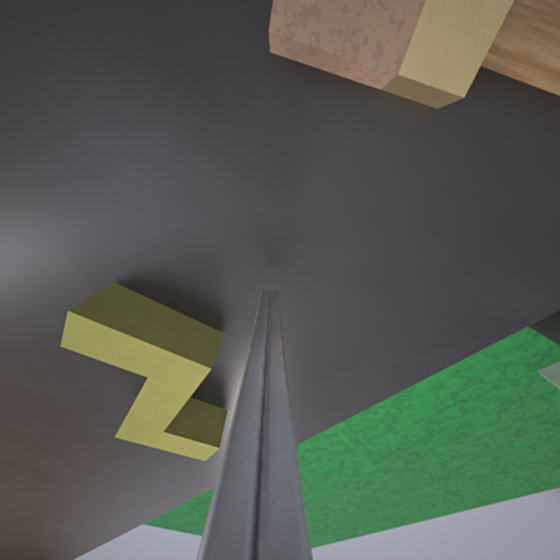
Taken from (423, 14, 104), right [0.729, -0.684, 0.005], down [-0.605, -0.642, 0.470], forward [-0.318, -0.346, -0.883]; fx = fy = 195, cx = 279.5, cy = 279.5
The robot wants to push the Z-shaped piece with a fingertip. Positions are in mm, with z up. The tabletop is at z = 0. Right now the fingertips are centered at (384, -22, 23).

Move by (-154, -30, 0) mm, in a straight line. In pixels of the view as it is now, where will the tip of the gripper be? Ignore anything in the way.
(159, 431)

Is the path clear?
No
